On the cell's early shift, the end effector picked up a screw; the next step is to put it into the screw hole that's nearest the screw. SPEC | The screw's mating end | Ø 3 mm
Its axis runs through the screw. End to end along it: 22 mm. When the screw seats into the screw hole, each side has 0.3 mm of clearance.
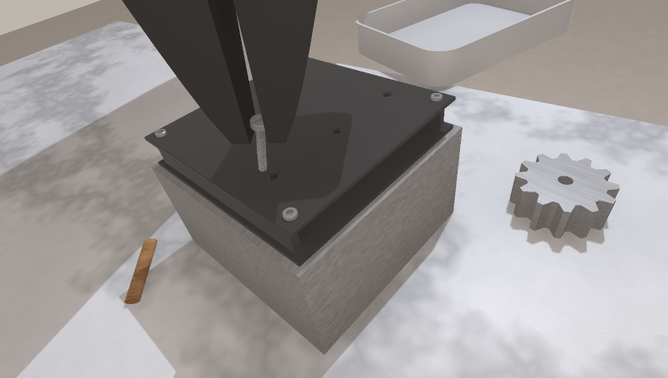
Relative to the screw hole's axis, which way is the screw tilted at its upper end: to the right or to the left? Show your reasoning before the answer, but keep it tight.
Leading end at x=262, y=168
20 mm back along its center line: x=259, y=124
If it were straight, that would be at x=246, y=118
The difference has a component of 11.0 px to the right
At about 3.31 px/mm, that's 11.0 / 3.31 = 3.3 mm
Its upper end leans asin(3.3 / 20) = 9° that way, so its leading end points to the left
Answer: right
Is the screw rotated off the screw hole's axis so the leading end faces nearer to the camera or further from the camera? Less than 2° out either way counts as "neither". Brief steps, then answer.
If it were straight, the screw would be seen about 55° from end-on
It's seen about 42° from end-on
Its upper end leans 55 - 42 = 13° nearer to the camera, so its leading end points further from the camera
Answer: further
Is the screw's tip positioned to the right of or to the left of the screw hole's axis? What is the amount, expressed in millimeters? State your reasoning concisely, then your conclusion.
Leading end at x=262, y=168, screw hole at x=273, y=174
Gap along the axis ≈ 2.5 mm
Pushed straight in, it lands at x=264, y=174
Its miss has a component of 8.2 px to the left
Scale that way ≈ 2.92 px/mm
Offset = 8.2 / 2.92 = 2.8 mm
Answer: left, 2.8 mm
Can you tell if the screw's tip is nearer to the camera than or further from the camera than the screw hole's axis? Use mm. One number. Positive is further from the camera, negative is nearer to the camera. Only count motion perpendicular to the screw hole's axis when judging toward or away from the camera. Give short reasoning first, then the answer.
Leading end at x=262, y=168, screw hole at x=273, y=174
Gap along the axis ≈ 2.5 mm
Pushed straight in, it lands at x=264, y=174
Its miss has a component of 2.9 px further from the camera
Scale that way ≈ 1.73 px/mm
Offset = 2.9 / 1.73 = 1.7 mm
Answer: 1.7
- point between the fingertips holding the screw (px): x=262, y=133
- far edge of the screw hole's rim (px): x=272, y=171
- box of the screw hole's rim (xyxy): [268, 171, 278, 177]
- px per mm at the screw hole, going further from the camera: 1.7
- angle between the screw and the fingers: 11°
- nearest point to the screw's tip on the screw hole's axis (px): x=271, y=168
